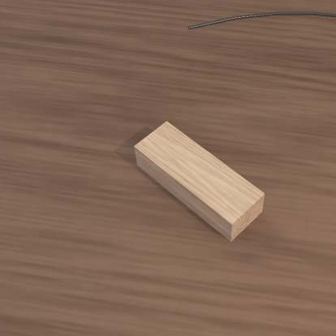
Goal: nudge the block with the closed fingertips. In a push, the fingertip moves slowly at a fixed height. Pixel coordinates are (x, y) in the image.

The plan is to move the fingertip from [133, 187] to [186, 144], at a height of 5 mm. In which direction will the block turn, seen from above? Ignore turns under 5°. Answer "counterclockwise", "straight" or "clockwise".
clockwise
